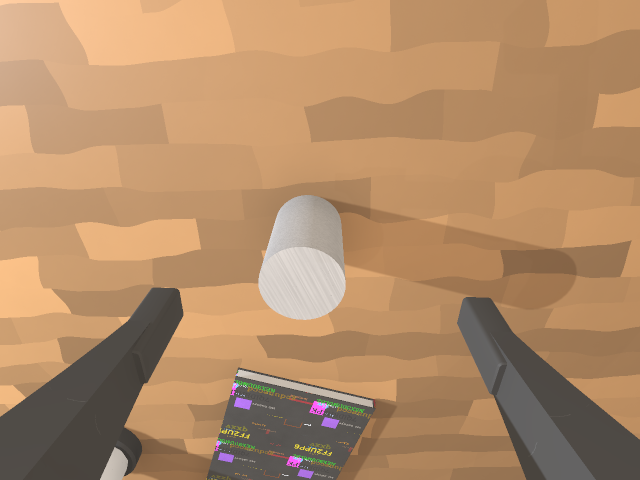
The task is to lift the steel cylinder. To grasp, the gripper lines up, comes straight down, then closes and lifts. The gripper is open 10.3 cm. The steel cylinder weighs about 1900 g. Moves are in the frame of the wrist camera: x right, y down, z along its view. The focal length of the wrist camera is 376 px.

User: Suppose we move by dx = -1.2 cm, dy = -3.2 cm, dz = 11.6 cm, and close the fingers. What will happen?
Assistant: It slips out as the fingers close.

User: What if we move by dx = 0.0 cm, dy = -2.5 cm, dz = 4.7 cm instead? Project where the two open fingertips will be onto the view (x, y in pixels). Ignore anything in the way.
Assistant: (215, 235) and (423, 241)

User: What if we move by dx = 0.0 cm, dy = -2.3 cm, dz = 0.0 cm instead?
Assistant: (182, 240) and (459, 249)

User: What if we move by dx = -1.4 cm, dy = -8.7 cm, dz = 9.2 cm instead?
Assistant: (214, 137) and (381, 141)

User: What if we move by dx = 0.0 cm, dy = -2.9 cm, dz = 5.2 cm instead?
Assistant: (219, 229) and (421, 235)

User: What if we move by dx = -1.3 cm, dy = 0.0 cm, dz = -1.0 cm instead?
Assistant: (134, 307) and (433, 316)

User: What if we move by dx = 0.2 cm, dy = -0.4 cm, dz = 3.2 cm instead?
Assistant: (211, 282) and (436, 289)

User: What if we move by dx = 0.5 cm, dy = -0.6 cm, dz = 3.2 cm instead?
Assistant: (219, 278) and (444, 285)
